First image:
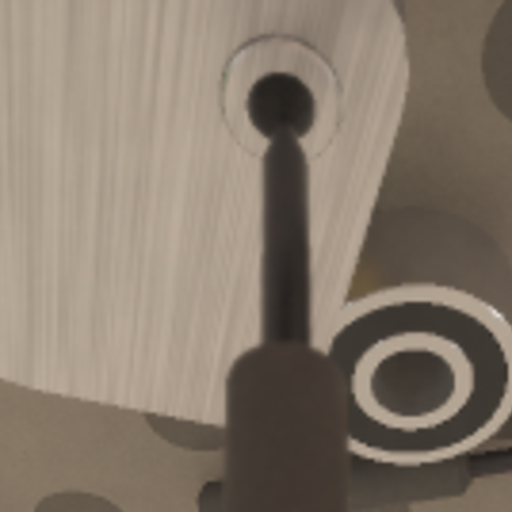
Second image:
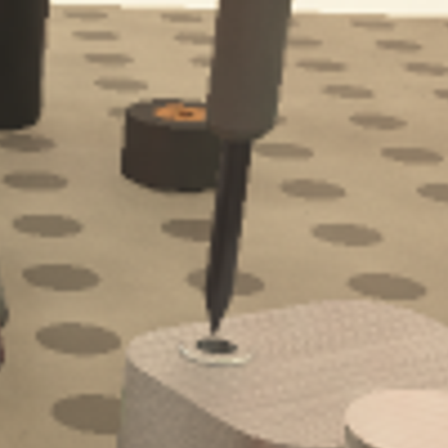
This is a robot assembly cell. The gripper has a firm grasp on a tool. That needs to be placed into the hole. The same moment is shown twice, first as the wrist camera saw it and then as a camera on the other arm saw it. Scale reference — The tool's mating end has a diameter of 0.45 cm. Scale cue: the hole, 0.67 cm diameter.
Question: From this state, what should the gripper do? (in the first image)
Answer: It's lined up and straight, so push it straight in.

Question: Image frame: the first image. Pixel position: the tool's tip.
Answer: (284, 117)

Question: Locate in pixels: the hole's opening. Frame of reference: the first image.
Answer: (281, 108)

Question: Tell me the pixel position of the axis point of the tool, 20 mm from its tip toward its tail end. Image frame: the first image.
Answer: (285, 271)

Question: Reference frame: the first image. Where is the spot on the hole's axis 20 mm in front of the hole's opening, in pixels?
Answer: (281, 260)

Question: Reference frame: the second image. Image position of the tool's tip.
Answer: (213, 334)

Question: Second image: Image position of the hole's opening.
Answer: (216, 346)

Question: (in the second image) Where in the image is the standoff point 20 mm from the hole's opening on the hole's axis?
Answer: (231, 225)

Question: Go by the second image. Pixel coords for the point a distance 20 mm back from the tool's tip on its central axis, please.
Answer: (228, 212)

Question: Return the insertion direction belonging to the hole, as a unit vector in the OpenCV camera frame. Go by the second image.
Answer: [-0.04, 0.89, 0.46]

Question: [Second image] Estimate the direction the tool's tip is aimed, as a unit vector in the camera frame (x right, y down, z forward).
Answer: [-0.03, 0.89, 0.46]

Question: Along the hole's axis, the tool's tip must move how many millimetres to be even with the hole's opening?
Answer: 2.0 mm

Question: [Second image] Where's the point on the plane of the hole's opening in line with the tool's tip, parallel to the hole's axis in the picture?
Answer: (211, 346)

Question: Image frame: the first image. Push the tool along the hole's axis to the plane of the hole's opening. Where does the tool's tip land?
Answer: (284, 102)

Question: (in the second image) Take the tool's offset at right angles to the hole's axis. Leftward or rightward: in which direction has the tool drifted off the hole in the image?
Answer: Leftward
